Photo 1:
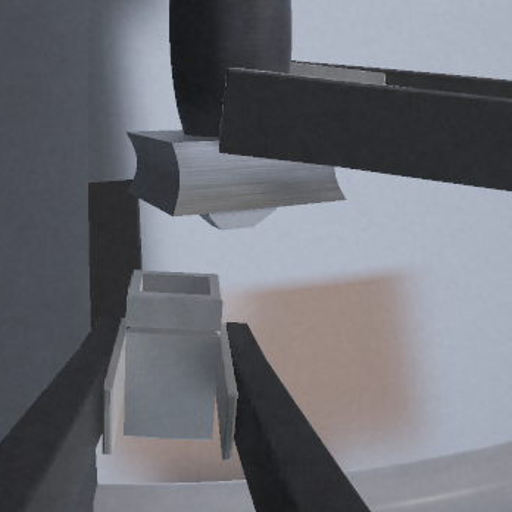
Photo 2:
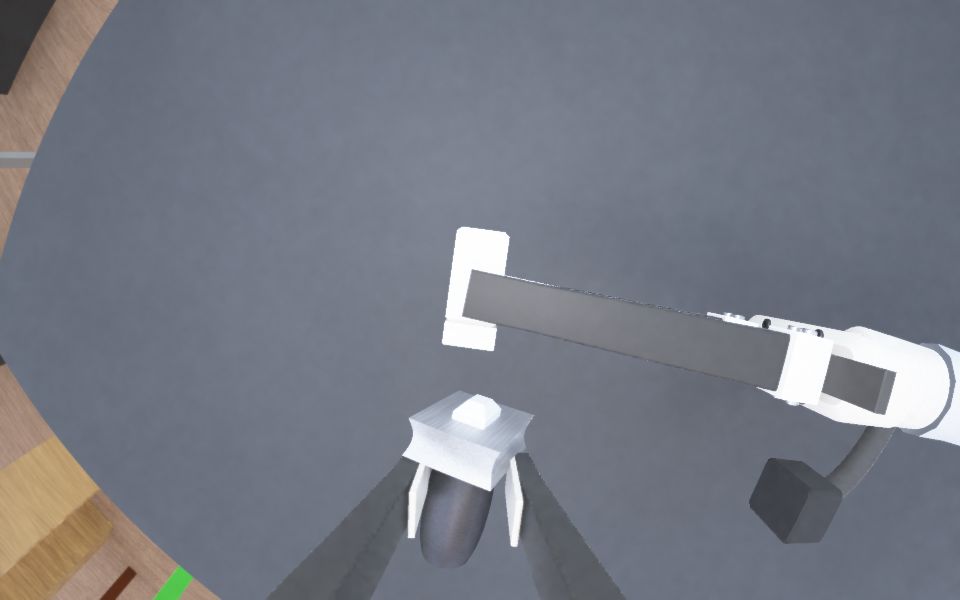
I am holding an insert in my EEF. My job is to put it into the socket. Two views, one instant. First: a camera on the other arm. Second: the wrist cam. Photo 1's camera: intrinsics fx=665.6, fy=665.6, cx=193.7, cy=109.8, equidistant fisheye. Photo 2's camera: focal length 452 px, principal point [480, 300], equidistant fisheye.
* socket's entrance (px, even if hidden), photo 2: [468, 342]
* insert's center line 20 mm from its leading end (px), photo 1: [231, 125]
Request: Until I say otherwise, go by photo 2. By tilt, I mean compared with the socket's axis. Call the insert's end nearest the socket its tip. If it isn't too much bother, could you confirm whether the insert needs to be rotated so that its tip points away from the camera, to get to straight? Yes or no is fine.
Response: Yes
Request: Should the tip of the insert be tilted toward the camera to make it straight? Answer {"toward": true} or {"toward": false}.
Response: {"toward": false}
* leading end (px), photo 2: [480, 399]
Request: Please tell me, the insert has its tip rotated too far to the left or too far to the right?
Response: Too far to the right.
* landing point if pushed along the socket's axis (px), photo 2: [487, 351]
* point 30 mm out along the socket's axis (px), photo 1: [182, 145]
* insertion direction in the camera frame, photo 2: [0.14, -0.99, -0.07]
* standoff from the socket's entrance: 1.5 cm
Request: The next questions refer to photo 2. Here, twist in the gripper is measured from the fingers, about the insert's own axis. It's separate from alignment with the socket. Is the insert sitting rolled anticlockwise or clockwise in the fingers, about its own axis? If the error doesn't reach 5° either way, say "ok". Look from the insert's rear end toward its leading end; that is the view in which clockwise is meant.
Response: anticlockwise
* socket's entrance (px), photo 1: [175, 284]
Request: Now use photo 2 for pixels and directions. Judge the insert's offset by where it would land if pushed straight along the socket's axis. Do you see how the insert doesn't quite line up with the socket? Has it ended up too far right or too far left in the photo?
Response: It's ended up too far right.
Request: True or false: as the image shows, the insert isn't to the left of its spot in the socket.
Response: True
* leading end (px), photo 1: [232, 226]
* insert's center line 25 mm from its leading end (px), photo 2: [464, 469]
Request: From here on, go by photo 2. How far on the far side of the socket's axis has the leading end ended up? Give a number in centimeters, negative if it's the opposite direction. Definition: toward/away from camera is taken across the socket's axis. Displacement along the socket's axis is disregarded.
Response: -1.1
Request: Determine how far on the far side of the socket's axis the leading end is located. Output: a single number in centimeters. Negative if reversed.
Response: -1.1
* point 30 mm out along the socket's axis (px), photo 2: [457, 429]
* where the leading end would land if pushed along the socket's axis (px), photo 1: [227, 296]
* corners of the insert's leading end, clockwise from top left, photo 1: [211, 225], [242, 222], [253, 226], [221, 230]
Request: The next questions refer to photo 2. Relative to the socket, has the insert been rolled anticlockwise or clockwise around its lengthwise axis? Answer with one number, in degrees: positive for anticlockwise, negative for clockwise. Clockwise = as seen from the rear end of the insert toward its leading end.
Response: 21
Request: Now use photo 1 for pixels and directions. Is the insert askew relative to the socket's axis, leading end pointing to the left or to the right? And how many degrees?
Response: 4° right
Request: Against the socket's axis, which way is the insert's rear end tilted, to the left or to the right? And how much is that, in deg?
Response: 4° left
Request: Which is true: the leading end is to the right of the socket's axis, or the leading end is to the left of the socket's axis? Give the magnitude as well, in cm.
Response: 1.1 cm right
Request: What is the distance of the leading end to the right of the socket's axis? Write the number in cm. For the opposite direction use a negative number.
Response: 1.1
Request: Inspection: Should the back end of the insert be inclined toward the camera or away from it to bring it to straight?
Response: The back end should be inclined 4° toward the camera.
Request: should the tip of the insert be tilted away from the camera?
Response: yes
